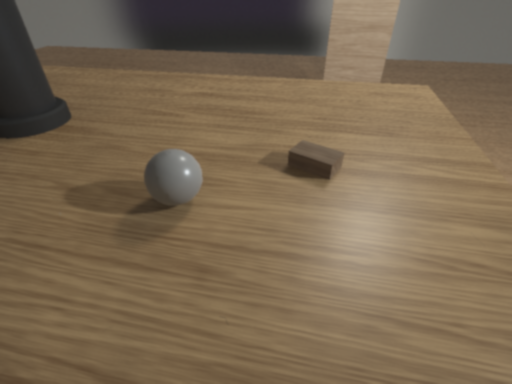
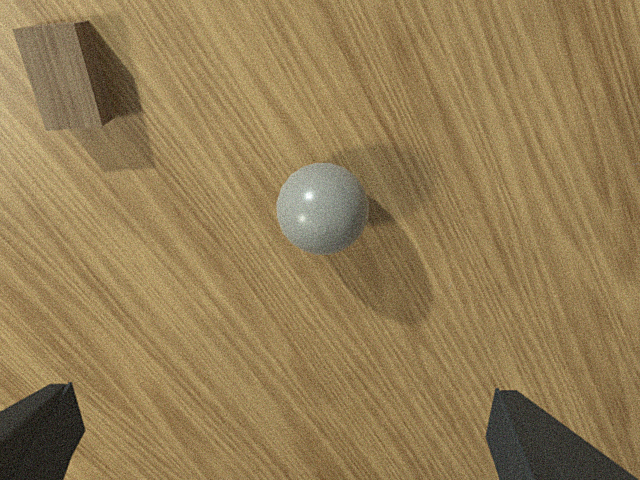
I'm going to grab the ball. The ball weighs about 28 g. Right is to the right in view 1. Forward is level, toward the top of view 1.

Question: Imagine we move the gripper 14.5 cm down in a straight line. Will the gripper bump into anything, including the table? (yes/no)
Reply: no
